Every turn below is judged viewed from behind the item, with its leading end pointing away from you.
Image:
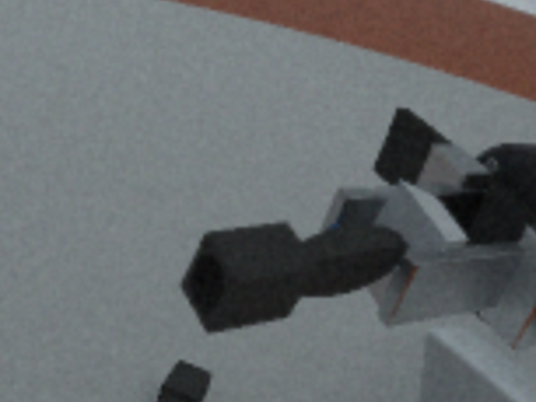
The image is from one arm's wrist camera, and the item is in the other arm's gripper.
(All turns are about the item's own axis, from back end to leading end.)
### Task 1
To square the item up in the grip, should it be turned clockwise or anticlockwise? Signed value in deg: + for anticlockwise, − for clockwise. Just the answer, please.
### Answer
-11
